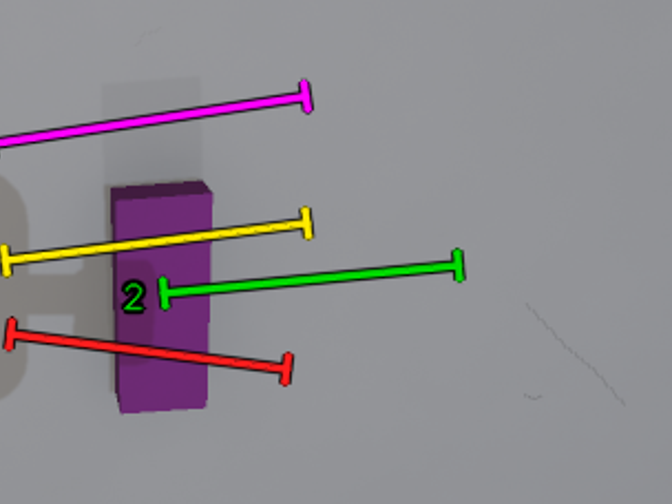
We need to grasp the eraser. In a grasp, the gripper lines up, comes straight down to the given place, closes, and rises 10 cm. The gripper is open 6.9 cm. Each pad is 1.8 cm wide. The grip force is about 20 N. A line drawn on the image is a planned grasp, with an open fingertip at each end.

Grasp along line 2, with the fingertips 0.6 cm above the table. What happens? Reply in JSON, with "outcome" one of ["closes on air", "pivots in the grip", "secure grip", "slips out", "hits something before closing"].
{"outcome": "hits something before closing"}
